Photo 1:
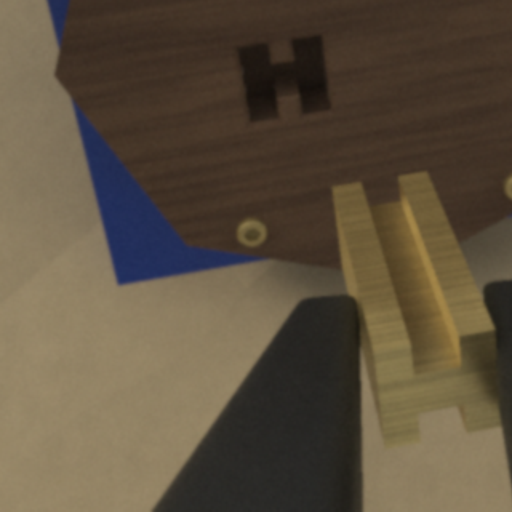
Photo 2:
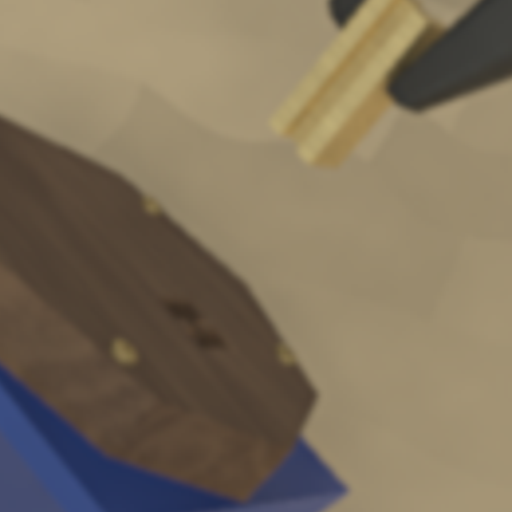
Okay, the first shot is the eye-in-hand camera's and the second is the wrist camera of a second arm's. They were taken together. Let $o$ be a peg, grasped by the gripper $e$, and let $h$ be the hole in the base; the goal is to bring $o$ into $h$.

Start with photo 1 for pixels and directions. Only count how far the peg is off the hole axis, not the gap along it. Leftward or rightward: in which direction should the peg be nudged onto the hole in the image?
Leftward
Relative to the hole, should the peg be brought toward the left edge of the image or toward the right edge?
It should be brought toward the left edge.
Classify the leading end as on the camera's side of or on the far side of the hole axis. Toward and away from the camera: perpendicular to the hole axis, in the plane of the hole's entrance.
Far side
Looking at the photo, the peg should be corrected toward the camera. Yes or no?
Yes
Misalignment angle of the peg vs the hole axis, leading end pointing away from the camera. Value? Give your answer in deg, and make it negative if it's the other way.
2
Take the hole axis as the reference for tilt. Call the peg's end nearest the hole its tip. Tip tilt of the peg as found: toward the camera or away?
As found, the tip is tilted 2° away from the camera.
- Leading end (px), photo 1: (384, 220)
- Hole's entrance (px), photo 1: (285, 81)
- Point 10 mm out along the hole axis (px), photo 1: (291, 109)
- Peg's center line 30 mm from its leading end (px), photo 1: (432, 367)
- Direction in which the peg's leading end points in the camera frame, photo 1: [-0.17, -0.38, 0.91]
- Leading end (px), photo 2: (302, 146)
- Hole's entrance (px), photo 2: (196, 323)
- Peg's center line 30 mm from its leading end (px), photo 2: (405, 22)
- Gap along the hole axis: 38.6 mm
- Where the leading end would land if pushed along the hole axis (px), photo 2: (176, 291)
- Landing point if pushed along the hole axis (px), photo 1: (344, 90)
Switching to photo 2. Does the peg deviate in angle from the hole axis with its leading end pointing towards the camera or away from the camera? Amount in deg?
Away, 2°
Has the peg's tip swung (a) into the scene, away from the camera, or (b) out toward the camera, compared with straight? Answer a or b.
a
